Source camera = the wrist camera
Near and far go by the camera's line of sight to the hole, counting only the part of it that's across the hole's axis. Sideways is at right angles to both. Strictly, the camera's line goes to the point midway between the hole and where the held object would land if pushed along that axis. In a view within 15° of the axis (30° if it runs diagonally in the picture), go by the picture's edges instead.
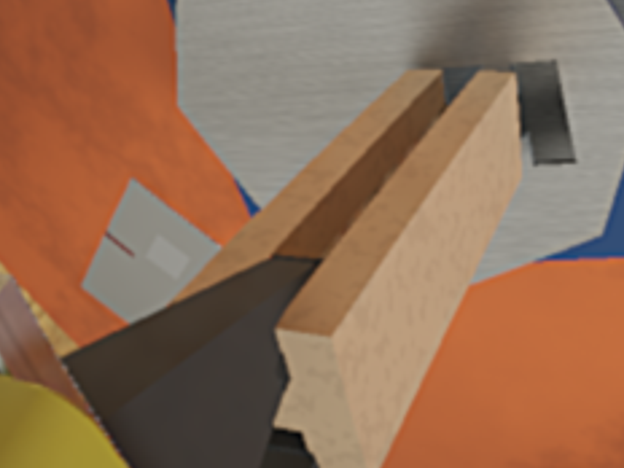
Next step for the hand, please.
Tilt the grasped part's back end 6° right and 9° away from the camera, pivoting on its tip. Roll it 5° counterclockwise, as seen from its back end. Move the grasped part 9 mm right and 5 mm toward the camera. Then slide it straight in.

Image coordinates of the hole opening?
[507, 117]

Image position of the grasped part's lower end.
[464, 123]

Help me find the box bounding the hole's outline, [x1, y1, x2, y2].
[440, 61, 575, 168]

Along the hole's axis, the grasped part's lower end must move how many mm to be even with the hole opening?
3 mm

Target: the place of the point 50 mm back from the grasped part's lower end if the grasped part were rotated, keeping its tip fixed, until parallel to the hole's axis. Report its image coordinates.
[408, 258]

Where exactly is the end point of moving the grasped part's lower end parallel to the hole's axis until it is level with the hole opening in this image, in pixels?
[467, 117]
